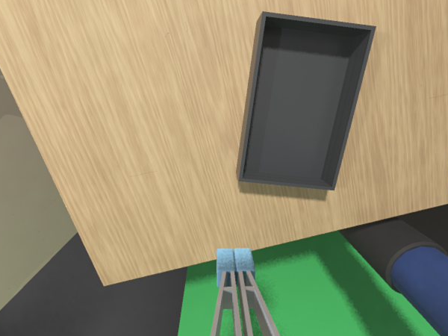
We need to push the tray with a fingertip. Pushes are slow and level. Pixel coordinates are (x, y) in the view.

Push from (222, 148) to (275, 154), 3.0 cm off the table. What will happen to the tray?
It slides, and turns counterclockwise by about 20° (seen from above).

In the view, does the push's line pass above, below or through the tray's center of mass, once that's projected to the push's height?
Below it

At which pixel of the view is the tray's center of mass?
(294, 108)

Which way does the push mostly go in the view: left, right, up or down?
right
